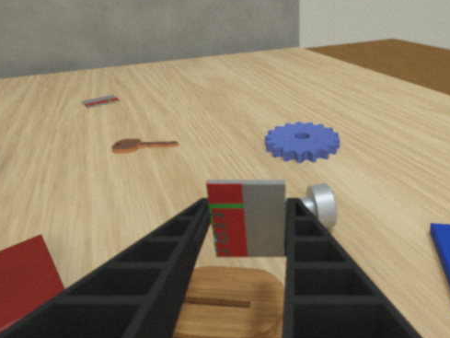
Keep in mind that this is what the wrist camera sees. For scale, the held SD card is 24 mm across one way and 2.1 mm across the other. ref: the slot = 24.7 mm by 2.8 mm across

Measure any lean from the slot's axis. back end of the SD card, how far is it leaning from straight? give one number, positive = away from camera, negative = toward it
-9°
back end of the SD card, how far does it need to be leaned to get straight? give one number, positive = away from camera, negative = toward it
+9°
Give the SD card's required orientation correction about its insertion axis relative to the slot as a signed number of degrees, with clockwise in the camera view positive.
5°
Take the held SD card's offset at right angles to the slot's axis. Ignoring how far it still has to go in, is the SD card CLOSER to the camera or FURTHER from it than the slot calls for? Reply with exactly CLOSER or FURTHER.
CLOSER
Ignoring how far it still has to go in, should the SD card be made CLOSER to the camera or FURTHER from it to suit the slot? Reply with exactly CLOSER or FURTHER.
FURTHER
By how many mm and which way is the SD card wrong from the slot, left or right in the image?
13.2 mm right
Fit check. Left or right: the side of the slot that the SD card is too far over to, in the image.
Right
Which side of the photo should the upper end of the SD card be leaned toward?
The right.
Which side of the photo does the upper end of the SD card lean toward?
The left.
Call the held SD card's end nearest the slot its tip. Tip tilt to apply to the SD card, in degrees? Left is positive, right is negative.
+2°
